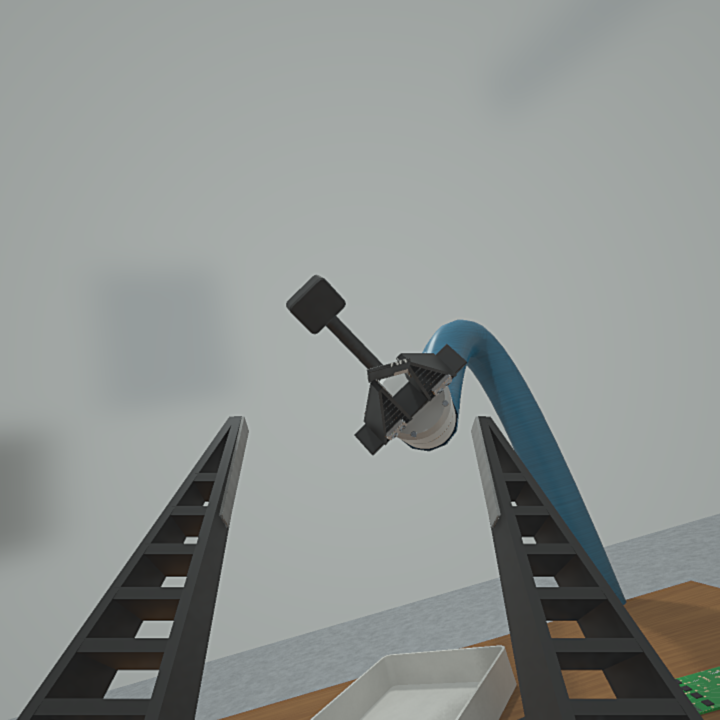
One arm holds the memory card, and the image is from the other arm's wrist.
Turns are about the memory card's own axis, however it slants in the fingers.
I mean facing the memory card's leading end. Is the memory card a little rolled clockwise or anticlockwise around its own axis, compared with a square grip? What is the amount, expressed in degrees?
Clockwise, 28°
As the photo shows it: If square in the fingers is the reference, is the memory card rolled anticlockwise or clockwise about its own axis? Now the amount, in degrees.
Clockwise, 28°
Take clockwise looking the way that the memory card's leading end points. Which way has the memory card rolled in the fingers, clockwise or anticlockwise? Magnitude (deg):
Anticlockwise, 28°
